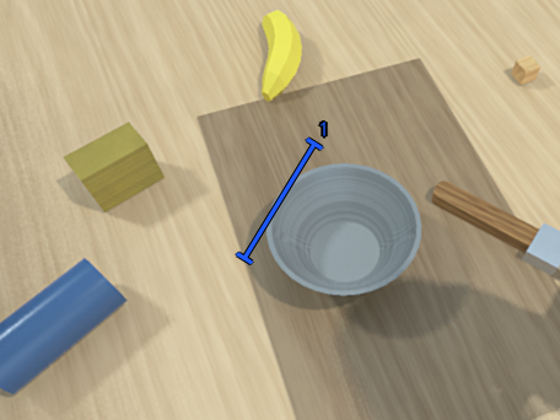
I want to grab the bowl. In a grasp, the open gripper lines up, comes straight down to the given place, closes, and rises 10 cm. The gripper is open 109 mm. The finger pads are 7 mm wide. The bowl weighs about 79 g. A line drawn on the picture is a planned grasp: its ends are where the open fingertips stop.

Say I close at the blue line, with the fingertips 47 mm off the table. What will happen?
The fingers miss it, and close on air.
